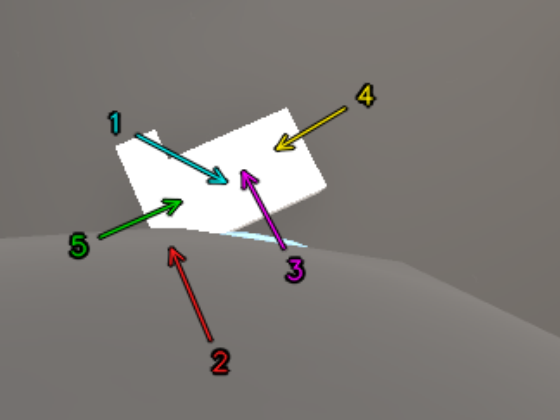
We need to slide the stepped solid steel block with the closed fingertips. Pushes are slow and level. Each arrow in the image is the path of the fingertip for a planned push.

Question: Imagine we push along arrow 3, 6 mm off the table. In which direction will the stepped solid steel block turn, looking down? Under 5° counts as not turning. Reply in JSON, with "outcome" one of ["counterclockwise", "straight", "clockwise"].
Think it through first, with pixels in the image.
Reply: The push goes from (283, 248) to (243, 172).
In the image, it goes mostly up.
The center of mass is at (204, 189). Projected to the push's height, it's at (204, 195).
The push's line passes right of the center of mass.
Pushing up, right of the center of mass, turns it counterclockwise.
Answer: {"outcome": "counterclockwise"}
